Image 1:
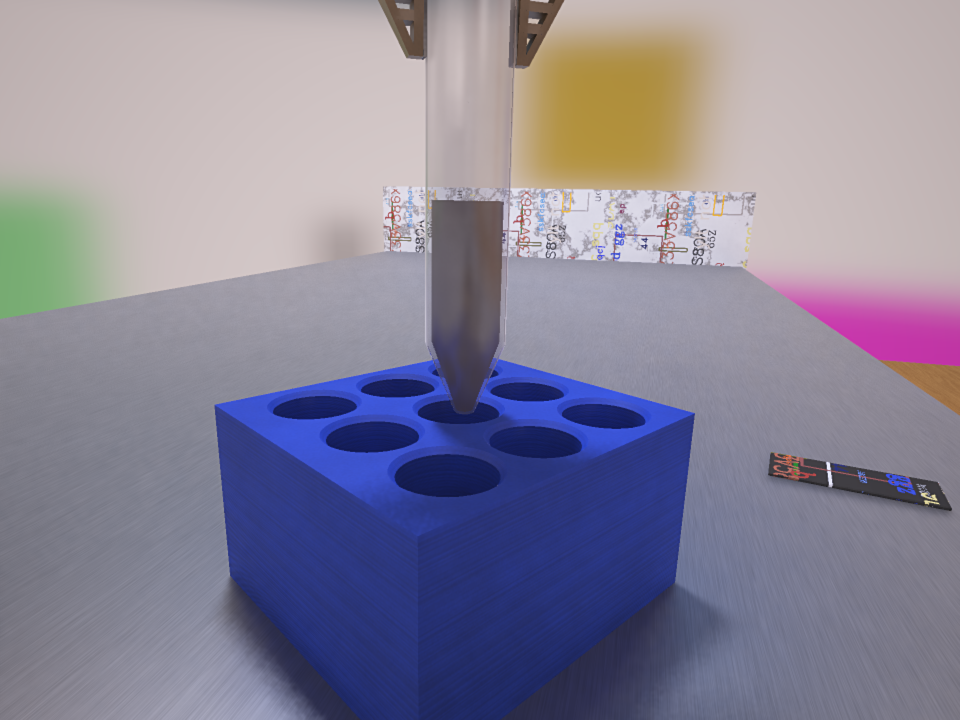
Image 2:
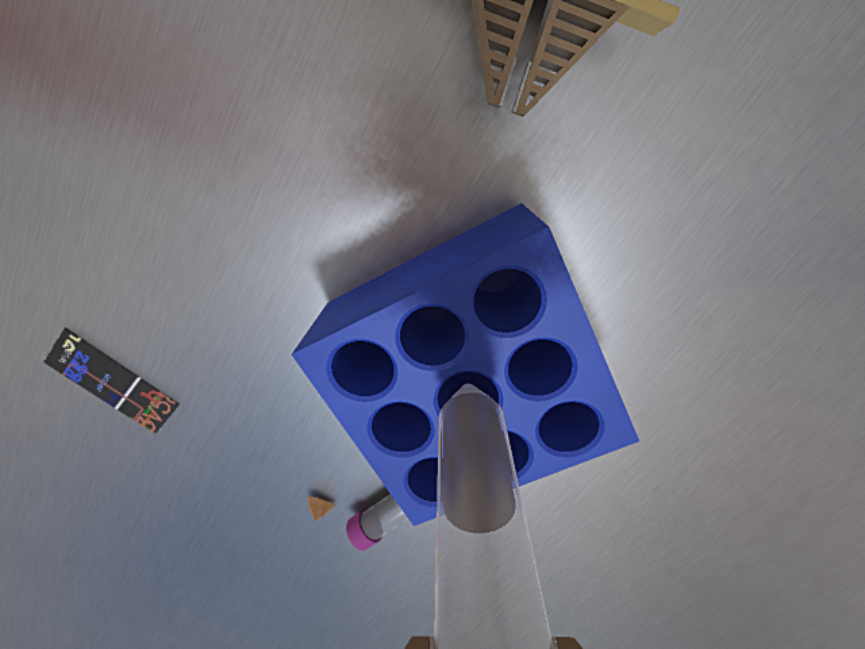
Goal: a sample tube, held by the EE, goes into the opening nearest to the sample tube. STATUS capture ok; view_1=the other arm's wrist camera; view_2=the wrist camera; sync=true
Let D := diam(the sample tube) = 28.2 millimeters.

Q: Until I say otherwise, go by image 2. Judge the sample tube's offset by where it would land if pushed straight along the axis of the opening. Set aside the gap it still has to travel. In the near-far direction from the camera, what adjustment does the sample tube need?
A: Move it farther from the camera.
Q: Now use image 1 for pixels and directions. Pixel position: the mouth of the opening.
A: x=458, y=407
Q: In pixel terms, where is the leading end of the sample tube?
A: x=464, y=411
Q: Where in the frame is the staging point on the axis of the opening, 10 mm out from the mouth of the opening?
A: x=459, y=382
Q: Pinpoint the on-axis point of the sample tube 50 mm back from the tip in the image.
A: x=466, y=272
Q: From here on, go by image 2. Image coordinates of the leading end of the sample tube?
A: x=468, y=389
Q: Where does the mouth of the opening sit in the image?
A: x=468, y=401
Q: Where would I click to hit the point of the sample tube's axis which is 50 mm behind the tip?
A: x=474, y=458
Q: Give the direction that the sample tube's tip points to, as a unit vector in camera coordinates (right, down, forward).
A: [0.02, -0.39, 0.92]
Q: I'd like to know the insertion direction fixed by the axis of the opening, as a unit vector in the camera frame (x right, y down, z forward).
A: [0.02, -0.39, 0.92]
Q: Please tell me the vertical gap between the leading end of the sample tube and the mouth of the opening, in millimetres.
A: 1.1 mm
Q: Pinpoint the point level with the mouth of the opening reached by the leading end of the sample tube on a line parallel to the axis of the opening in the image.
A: x=468, y=388
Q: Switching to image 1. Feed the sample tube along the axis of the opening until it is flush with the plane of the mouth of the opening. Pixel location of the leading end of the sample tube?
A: x=464, y=414
